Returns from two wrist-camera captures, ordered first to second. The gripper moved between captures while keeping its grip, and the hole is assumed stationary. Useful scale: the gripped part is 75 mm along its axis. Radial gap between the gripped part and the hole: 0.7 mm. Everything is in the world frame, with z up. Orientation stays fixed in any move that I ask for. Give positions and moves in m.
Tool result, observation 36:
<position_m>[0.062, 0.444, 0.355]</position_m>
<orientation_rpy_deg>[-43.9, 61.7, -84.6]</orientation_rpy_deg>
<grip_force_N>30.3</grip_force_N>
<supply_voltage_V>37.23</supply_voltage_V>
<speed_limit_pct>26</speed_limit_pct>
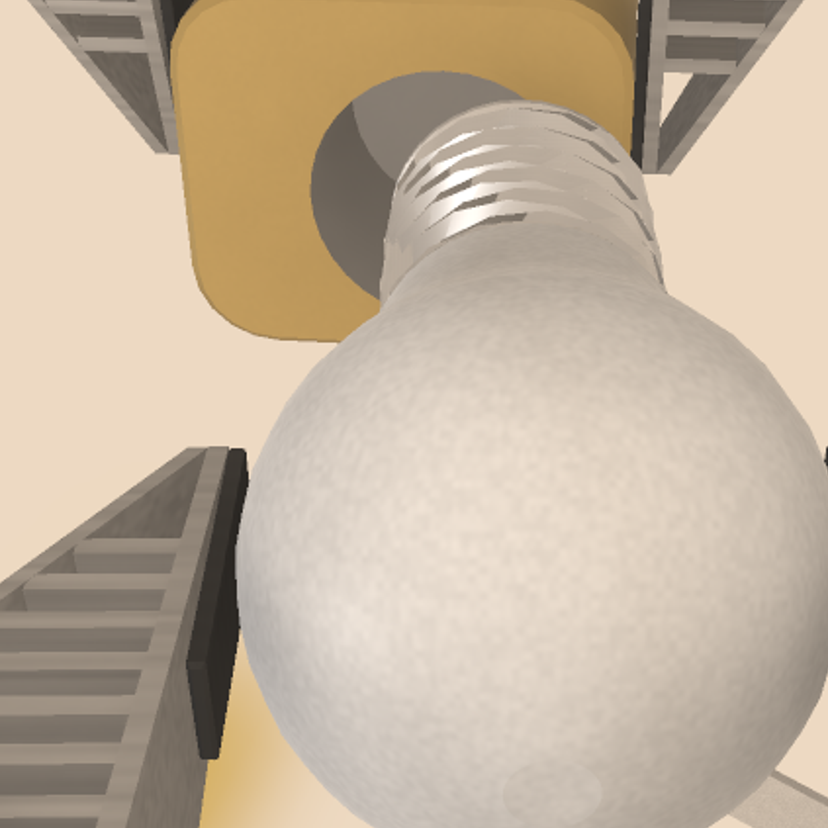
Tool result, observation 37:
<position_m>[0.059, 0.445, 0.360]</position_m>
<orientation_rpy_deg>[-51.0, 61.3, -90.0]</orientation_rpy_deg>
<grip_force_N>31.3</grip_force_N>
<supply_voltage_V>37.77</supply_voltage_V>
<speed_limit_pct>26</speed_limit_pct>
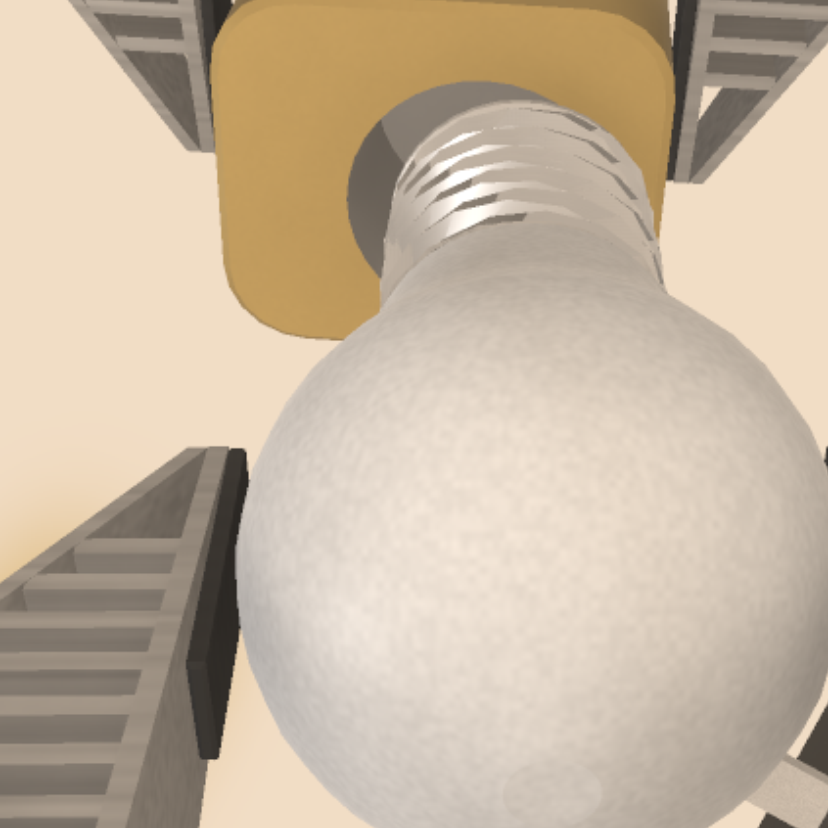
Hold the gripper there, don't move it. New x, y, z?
[0.059, 0.445, 0.360]
